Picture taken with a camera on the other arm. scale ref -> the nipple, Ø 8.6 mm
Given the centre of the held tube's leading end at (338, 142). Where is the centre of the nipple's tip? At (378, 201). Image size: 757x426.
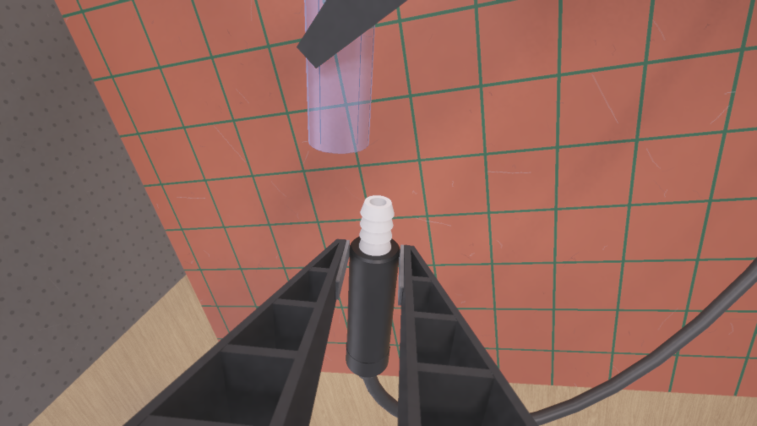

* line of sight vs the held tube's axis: 69°

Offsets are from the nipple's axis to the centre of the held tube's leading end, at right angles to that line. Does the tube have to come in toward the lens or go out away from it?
in

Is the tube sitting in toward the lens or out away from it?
out
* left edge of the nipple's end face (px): (364, 201)
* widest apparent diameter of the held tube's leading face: 60 px
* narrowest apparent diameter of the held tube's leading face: 22 px
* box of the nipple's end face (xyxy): [364, 195, 391, 208]
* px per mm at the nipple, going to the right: 4.0

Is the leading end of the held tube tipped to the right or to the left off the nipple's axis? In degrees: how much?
0°
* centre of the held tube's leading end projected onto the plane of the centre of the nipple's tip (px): (338, 191)
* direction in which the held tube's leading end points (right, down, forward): [-0.06, 0.86, 0.51]
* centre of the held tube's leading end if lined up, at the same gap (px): (381, 152)
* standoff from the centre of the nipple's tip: 13.2 mm
